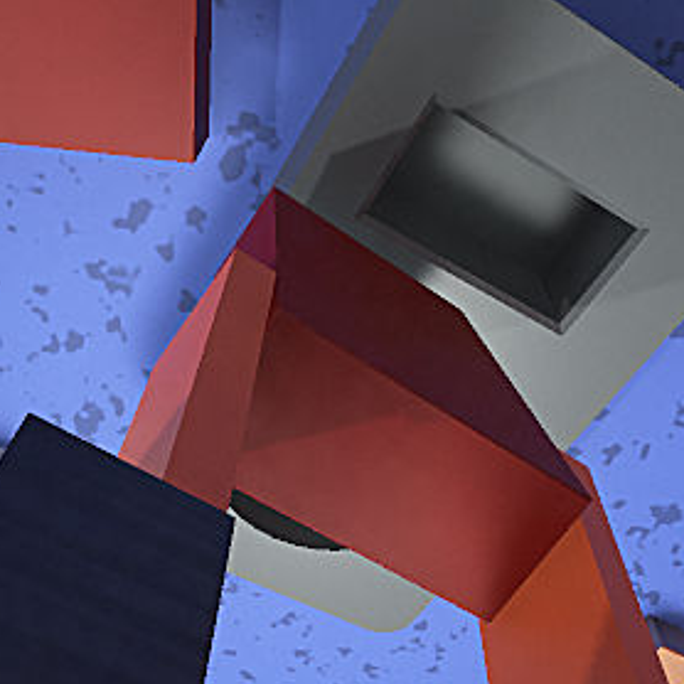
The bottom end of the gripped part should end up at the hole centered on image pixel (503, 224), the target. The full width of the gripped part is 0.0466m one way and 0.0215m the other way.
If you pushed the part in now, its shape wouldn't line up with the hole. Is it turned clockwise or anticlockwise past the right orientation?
It's turned clockwise past it.
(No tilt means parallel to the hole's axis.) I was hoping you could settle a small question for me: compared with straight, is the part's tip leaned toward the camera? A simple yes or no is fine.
No
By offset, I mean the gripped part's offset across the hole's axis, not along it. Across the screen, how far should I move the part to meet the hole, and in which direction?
36 mm to the right
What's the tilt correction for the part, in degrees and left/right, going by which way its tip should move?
8° right
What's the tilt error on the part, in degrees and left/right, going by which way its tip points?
8° left
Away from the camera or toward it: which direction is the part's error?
Away from the camera.
